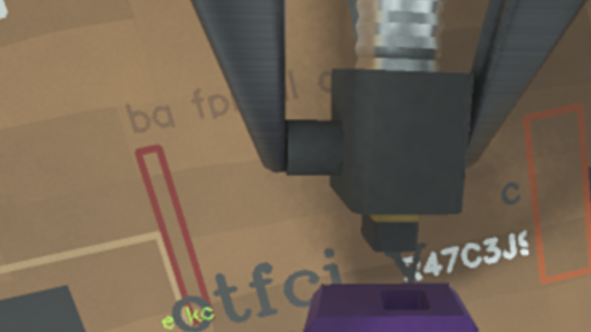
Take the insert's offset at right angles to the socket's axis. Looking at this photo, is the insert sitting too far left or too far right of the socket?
It's sitting too far left.

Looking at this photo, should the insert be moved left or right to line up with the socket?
It should be moved right.

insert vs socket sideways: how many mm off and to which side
3.4 mm, left

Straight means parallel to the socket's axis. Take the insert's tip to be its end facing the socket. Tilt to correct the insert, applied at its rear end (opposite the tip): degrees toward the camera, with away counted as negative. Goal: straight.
-4°

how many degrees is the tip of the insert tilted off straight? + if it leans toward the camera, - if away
-4°

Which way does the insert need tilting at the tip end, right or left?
Right

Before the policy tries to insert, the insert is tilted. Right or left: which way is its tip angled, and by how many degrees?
Left, 3 degrees
